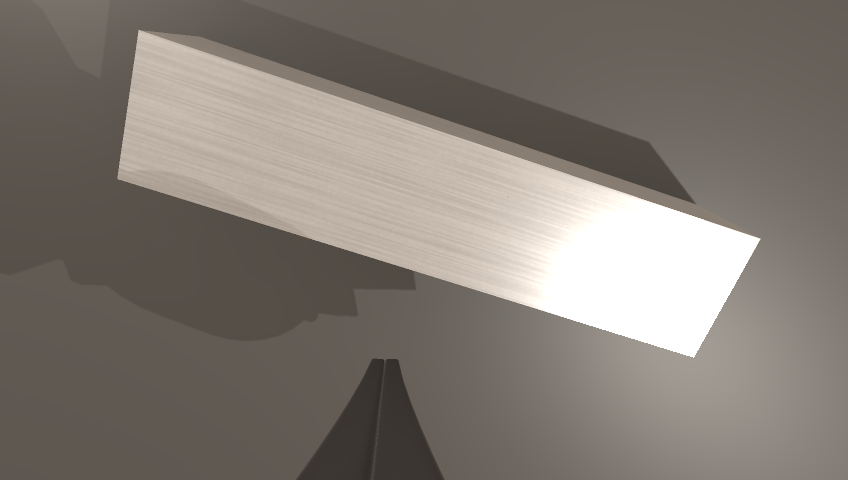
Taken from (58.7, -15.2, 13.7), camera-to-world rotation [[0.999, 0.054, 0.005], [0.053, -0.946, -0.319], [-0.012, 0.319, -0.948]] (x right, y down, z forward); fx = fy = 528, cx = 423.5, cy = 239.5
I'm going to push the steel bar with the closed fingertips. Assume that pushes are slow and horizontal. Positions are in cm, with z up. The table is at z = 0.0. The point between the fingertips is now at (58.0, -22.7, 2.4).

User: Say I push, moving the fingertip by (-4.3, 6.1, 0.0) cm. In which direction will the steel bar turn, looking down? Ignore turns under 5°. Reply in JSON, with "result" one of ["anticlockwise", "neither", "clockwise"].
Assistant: {"result": "clockwise"}

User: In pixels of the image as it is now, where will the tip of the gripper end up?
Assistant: (189, 115)

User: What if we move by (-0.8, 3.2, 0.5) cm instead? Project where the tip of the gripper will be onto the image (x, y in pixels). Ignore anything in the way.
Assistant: (352, 264)

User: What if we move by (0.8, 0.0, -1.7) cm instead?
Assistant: (417, 345)
